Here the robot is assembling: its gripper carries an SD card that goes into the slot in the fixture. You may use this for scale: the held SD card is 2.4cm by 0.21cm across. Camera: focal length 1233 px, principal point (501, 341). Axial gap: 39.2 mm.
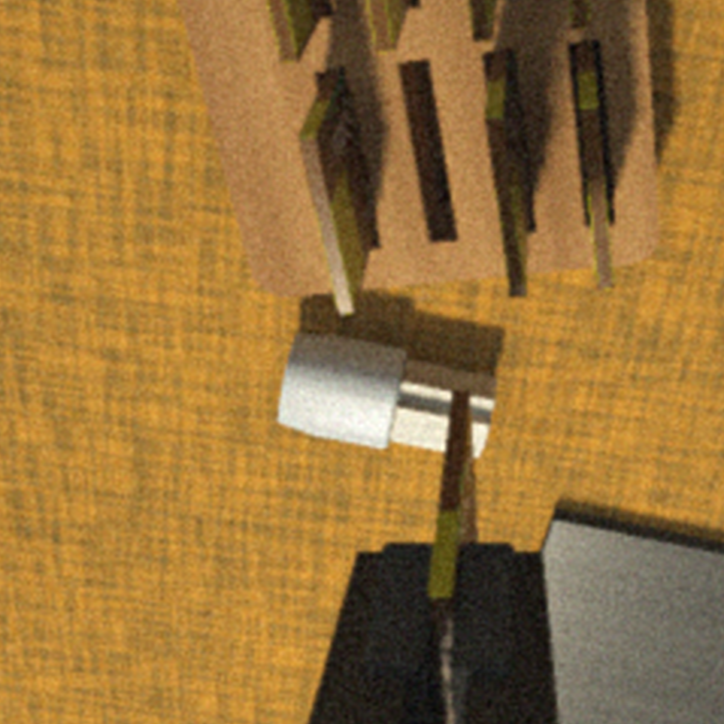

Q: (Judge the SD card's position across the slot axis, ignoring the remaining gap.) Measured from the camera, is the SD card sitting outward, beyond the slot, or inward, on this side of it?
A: Outward
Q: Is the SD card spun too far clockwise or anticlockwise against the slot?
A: clockwise
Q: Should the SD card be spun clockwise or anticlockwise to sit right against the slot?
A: anticlockwise
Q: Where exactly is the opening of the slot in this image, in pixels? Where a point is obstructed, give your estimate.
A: (429, 154)
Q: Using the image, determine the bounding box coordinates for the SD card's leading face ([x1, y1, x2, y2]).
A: [451, 389, 479, 553]
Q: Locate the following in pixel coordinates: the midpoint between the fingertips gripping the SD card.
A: (453, 613)
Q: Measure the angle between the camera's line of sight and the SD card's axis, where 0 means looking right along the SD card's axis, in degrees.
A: 39 deg
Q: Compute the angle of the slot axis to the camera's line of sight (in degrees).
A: 24 deg
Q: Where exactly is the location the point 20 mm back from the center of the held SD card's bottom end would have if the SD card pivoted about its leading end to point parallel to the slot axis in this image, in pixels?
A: (455, 598)
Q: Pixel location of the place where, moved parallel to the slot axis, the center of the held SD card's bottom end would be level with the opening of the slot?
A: (481, 303)
